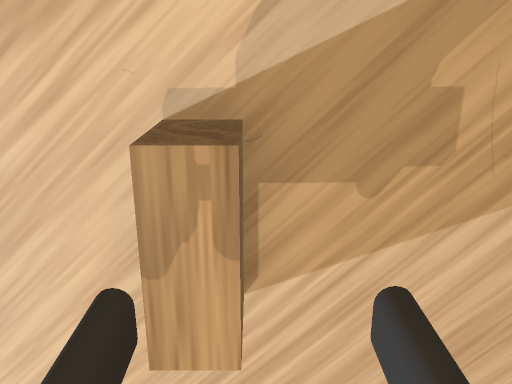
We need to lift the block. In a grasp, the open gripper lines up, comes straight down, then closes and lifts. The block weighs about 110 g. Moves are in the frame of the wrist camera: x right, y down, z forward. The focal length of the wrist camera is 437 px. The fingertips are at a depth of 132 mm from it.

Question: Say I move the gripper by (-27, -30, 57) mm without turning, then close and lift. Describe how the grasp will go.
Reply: It's held firmly, and lifts cleanly.
